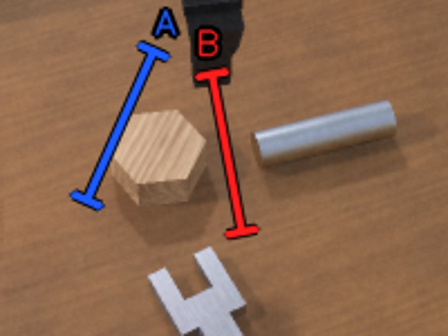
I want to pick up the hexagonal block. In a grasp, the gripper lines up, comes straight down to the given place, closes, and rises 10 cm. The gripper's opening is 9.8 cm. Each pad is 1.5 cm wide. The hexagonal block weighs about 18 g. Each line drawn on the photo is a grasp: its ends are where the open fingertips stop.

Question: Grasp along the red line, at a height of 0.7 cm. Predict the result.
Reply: The fingers miss it, and close on air.
